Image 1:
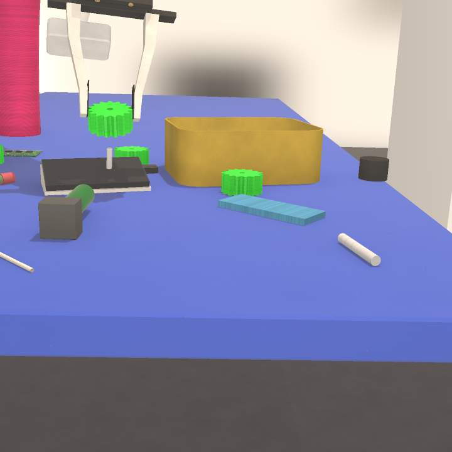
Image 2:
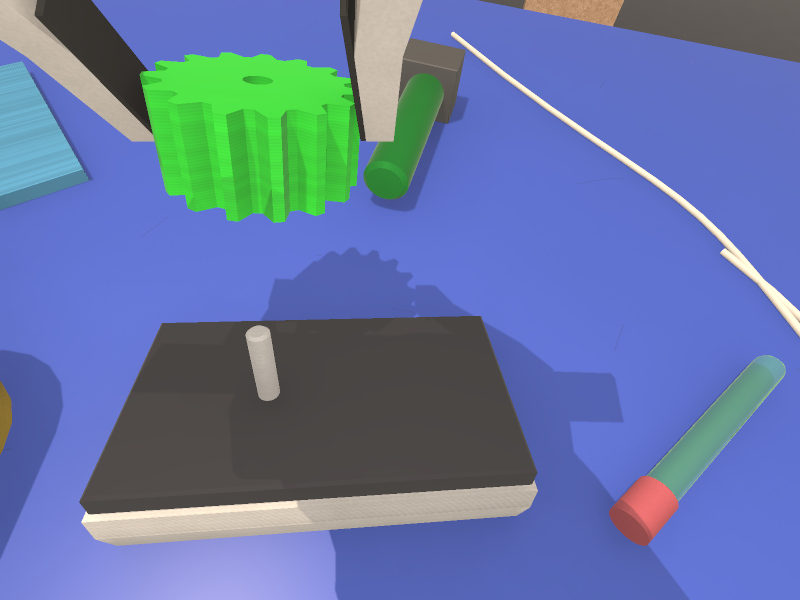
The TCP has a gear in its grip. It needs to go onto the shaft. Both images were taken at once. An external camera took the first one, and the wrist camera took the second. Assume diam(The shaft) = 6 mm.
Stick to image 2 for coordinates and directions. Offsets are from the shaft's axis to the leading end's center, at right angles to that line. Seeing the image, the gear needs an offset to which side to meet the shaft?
The left
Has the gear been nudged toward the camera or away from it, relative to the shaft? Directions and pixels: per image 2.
Away from it
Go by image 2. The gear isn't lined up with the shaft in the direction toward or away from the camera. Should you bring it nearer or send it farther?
Nearer
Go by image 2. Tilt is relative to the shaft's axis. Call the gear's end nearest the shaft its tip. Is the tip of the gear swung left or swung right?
It's swung left.
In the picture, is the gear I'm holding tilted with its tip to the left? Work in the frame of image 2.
Yes
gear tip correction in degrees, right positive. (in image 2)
3
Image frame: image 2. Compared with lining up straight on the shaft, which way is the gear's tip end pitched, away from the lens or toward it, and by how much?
Away from the lens, 2°
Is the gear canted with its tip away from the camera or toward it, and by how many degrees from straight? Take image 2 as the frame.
Tip away from the camera, 2°
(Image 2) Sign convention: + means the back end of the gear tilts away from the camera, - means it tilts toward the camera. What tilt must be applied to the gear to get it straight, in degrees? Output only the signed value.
+2
